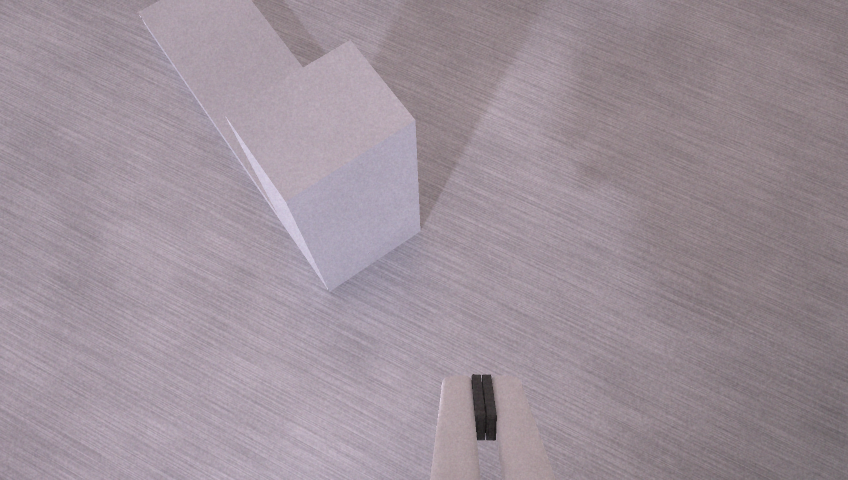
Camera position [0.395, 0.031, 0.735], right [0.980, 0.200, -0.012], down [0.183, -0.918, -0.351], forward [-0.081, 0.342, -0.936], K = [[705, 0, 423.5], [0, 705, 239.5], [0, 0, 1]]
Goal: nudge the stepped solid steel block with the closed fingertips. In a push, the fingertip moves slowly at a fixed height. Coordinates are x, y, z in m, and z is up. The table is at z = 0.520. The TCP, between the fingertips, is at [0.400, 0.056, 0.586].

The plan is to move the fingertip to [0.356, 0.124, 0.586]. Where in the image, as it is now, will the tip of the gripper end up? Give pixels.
[352, 80]

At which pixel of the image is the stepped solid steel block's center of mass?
[305, 146]

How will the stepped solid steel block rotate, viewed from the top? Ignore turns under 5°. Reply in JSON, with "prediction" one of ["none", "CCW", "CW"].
{"prediction": "CCW"}

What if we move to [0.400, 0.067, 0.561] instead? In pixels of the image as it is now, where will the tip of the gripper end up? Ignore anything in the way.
[482, 356]

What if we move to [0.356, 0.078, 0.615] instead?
[277, 199]
